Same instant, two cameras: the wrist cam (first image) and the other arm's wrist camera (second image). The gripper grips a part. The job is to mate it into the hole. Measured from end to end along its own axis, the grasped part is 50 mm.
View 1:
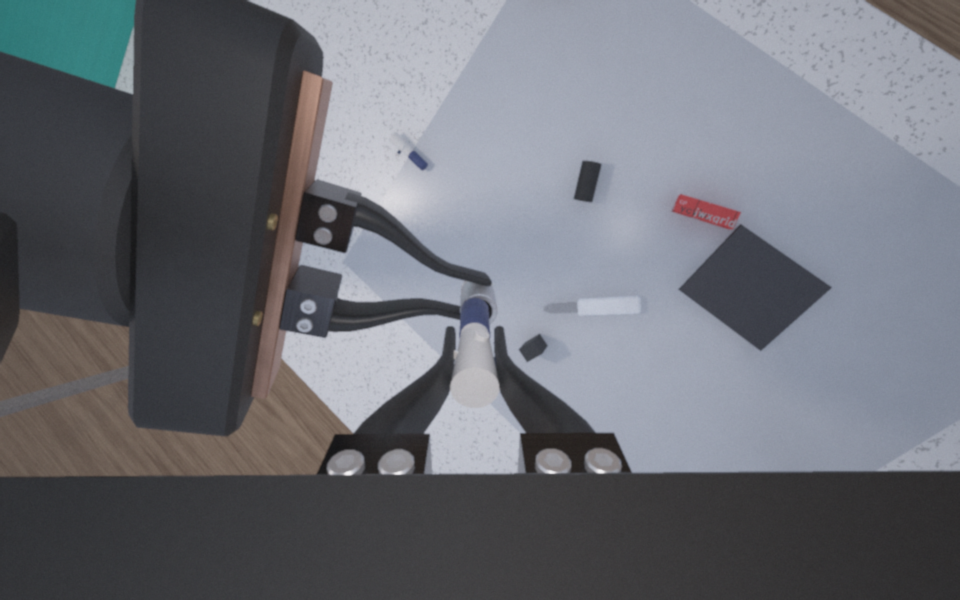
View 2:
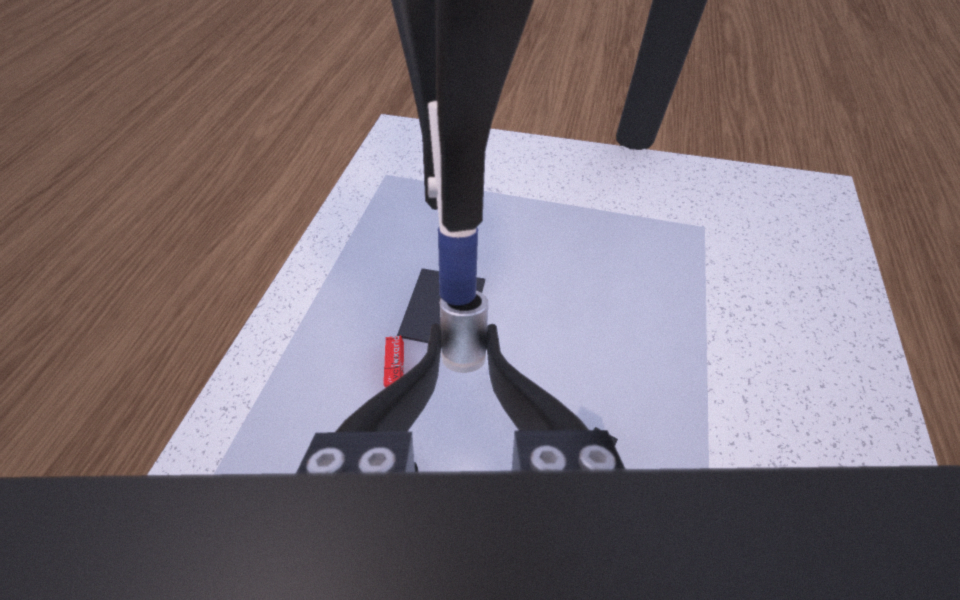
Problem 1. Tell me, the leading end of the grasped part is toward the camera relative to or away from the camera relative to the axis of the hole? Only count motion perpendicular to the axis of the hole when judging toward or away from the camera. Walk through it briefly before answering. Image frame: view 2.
View 2: tip at (457, 294), hole at (464, 300)
View 1: tip at (474, 309), hole at (479, 311)
Let g be the gap along the axis, d the offset away from view 2's camera, and s the offset to the right in view 2
s ≈ -1.9 mm
In view 2 it looks 1.7 mm out along the axis: 0.83 g + 0.55 d + 0.01 s = 1.7
In view 1 it looks -1.6 mm across the axis (right is positive): 0.92 d - 0.39 s = -1.6
Solving: g = 3.8 mm, d = -2.5 mm
=> Toward

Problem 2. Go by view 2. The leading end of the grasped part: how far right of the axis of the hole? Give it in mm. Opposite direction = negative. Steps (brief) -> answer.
Tip at (457, 294), hole at (464, 300)
Gap along the axis ≈ 3.7 mm
Pushed straight in, it lands at (457, 305)
Its miss has a component of 6.3 px left
Scale that way ≈ 3.37 px/mm
Offset = 6.3 / 3.37 = 1.9 mm
=> -1.9
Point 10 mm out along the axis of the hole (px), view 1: (479, 323)
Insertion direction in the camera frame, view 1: [-0.03, -0.40, 0.92]
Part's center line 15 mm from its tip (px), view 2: (457, 248)
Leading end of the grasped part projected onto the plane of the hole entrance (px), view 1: (474, 305)
